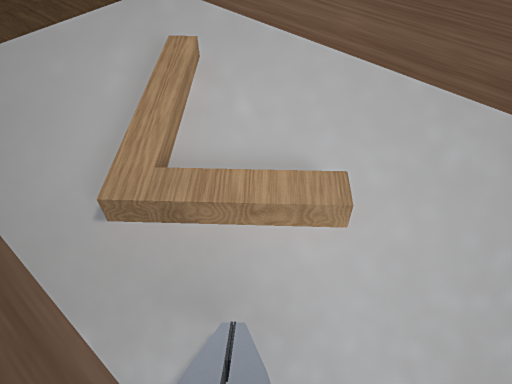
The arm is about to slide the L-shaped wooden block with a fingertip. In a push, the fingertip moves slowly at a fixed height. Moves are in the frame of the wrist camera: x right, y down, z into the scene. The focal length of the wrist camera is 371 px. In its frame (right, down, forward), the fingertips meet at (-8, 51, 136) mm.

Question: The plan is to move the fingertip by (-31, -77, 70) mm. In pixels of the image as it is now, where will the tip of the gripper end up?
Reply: (184, 145)

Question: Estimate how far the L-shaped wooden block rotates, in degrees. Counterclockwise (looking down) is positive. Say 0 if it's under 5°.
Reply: 0

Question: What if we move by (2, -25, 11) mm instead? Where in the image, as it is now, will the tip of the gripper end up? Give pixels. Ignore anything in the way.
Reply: (239, 258)

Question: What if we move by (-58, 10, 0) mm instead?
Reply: (73, 358)
